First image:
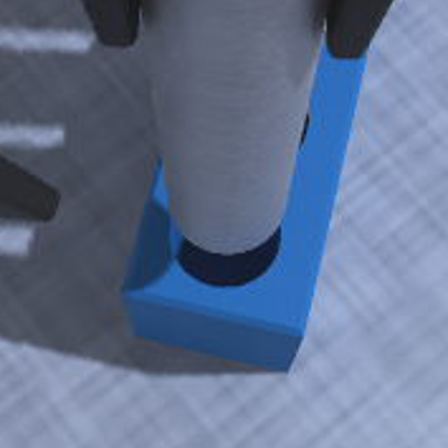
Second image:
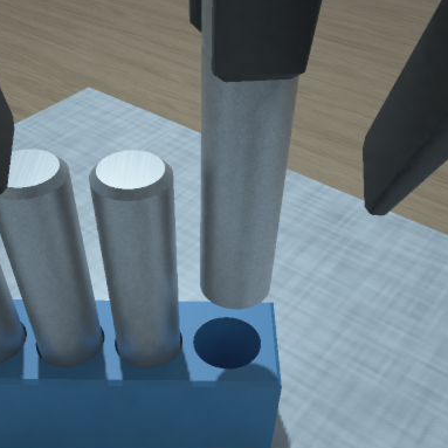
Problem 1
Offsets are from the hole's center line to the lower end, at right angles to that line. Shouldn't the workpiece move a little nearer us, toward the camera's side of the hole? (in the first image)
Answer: No
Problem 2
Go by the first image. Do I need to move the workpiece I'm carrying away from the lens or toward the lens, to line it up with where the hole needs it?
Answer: I need to move it away from the lens.
